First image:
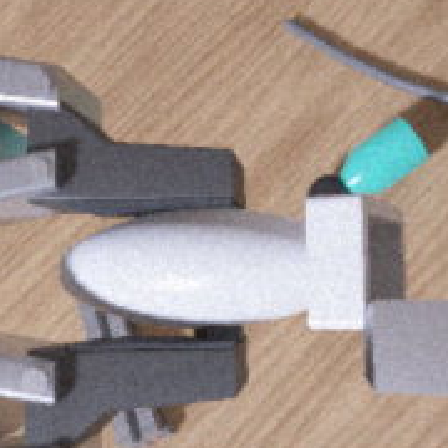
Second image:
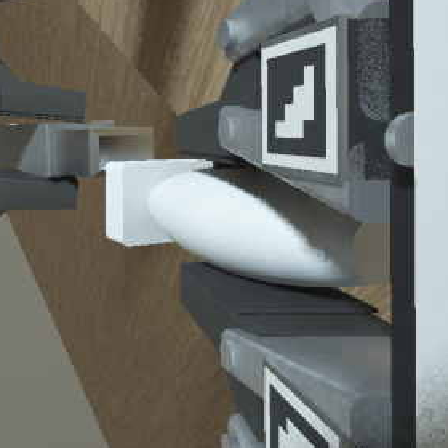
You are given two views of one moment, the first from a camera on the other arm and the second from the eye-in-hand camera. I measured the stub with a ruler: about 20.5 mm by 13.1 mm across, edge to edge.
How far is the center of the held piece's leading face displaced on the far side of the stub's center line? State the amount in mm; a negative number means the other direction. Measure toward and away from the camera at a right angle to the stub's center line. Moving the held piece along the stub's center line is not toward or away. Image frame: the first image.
7.0
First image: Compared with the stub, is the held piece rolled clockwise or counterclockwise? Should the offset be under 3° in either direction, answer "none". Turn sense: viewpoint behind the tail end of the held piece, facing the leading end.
none
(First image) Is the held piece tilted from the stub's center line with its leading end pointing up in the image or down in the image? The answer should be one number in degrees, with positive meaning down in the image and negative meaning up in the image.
0
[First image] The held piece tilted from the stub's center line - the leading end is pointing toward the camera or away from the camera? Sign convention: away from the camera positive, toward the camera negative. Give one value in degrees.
0
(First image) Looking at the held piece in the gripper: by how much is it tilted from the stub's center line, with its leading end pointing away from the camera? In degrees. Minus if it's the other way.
0
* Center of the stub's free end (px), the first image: (378, 342)
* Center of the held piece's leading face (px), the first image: (387, 262)
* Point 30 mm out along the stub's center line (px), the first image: (209, 340)
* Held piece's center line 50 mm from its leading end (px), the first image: (134, 269)
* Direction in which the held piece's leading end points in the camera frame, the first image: [0.92, -0.05, -0.39]
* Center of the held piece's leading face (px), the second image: (150, 197)
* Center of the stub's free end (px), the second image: (126, 151)
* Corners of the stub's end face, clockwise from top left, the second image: (98, 136), (151, 133), (152, 166), (100, 170)
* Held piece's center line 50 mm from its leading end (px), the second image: (311, 233)
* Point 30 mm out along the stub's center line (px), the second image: (201, 157)
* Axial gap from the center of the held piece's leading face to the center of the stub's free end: 0.1 mm
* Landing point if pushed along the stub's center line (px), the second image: (149, 197)
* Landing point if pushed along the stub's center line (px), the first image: (388, 262)
